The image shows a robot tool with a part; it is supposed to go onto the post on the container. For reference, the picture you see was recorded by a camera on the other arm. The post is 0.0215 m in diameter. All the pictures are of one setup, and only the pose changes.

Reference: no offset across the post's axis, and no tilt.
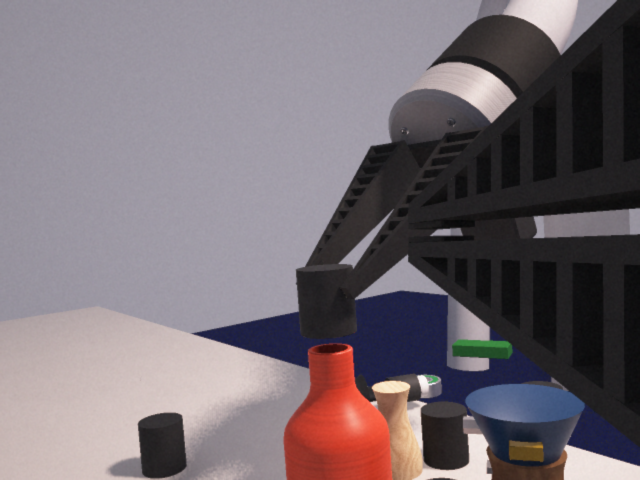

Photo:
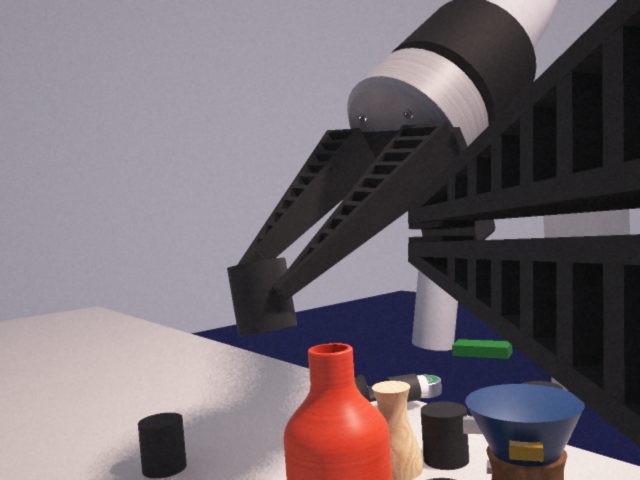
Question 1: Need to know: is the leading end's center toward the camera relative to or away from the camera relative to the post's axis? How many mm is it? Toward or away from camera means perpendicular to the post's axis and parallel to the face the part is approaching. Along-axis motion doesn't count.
12.1 mm toward
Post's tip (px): [330, 348]
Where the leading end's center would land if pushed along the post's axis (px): [270, 360]

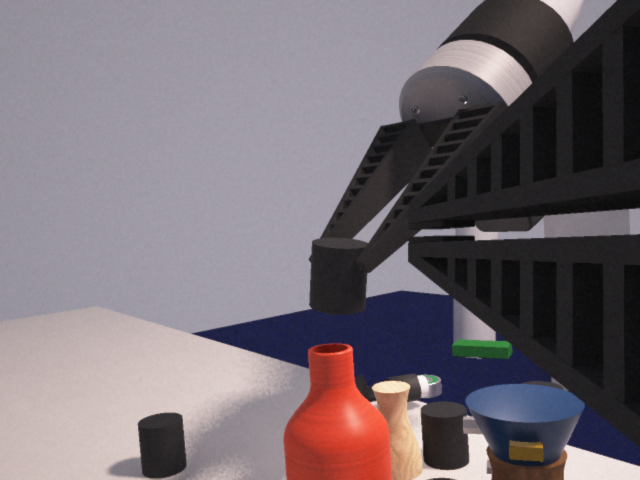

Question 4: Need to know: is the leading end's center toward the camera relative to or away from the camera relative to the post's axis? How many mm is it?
3.7 mm away
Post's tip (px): [330, 348]
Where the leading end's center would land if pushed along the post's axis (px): [339, 346]

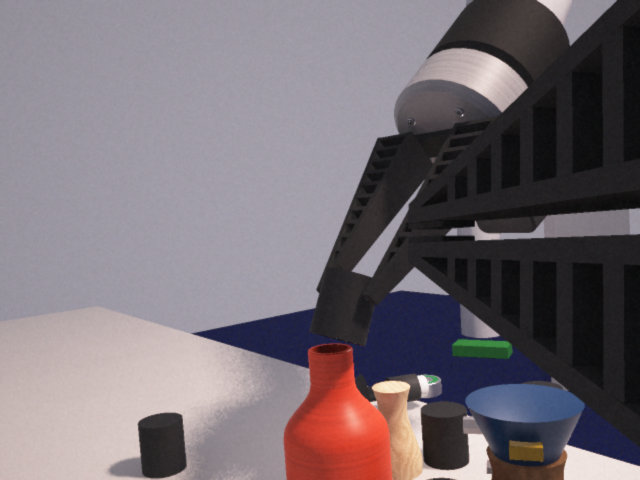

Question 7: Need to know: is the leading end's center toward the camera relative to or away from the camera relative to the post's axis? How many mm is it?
4.2 mm toward
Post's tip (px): [330, 348]
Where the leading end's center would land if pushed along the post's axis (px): [337, 350]

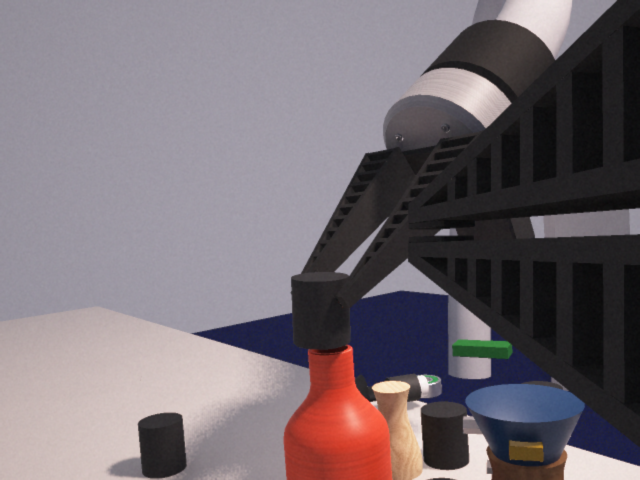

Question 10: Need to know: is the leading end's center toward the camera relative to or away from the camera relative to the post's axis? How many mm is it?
3.1 mm toward
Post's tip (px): [330, 348]
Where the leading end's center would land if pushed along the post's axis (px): [322, 350]
